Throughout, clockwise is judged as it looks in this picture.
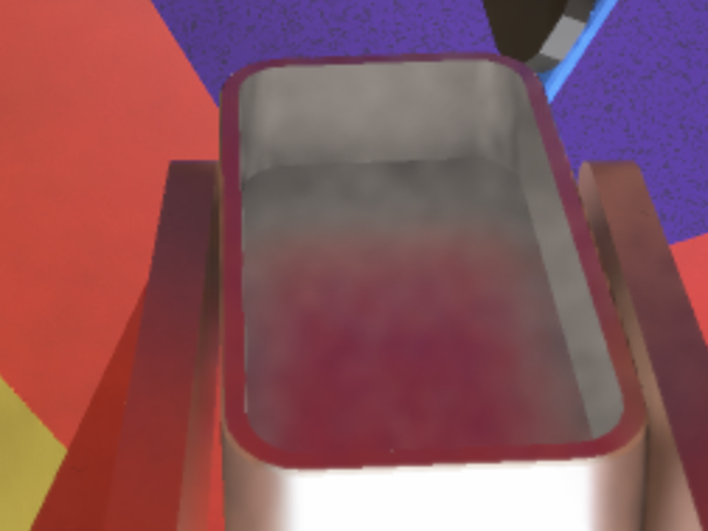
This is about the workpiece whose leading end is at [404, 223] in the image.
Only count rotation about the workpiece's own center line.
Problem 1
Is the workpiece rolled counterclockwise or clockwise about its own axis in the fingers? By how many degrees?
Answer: counterclockwise, 3.1°
